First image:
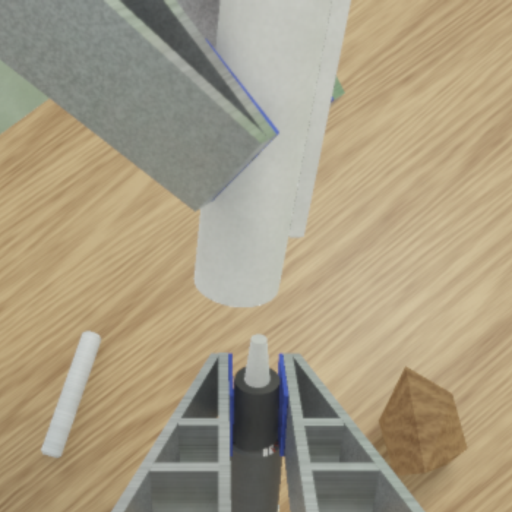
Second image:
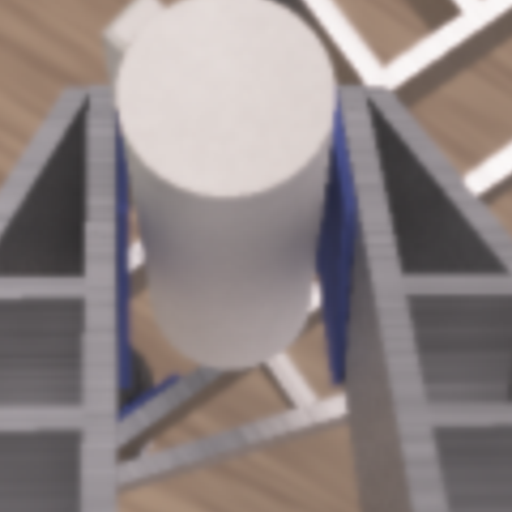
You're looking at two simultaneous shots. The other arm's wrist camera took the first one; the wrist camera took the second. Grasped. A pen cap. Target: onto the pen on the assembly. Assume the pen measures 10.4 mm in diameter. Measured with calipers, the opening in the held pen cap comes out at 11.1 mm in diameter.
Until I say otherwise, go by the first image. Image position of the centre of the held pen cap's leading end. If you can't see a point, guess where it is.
[236, 284]
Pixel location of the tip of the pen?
[259, 339]
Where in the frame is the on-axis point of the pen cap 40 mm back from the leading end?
[272, 25]
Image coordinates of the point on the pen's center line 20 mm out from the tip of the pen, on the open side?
[263, 249]
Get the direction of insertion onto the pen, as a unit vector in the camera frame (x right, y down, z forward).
[-0.02, 0.79, 0.62]
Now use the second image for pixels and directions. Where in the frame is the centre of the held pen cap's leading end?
[230, 290]
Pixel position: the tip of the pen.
[90, 354]
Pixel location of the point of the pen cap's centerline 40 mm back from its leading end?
[226, 132]
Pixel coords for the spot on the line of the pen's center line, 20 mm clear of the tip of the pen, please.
[87, 317]
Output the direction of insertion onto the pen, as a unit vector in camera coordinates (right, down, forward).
[-0.02, 0.28, 0.96]
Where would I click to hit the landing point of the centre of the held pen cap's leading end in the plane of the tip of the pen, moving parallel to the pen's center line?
[220, 329]
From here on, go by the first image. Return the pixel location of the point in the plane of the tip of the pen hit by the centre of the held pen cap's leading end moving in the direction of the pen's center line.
[234, 377]
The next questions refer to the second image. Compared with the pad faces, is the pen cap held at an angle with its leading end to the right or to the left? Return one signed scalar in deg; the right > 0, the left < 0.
3
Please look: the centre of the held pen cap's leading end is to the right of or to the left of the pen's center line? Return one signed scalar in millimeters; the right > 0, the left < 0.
12.3
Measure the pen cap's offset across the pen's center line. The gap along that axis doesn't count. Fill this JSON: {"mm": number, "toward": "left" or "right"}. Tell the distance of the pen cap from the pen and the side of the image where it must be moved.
{"mm": 12.3, "toward": "left"}
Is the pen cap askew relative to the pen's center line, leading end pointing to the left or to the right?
Right
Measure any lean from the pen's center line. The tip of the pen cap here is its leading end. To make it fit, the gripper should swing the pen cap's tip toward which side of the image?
Left
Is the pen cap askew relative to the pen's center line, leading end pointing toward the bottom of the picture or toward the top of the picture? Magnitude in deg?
Down, 5°
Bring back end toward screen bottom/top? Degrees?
Toward screen bottom, 5°
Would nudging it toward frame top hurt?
Yes
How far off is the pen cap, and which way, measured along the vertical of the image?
2.4 mm toward the top
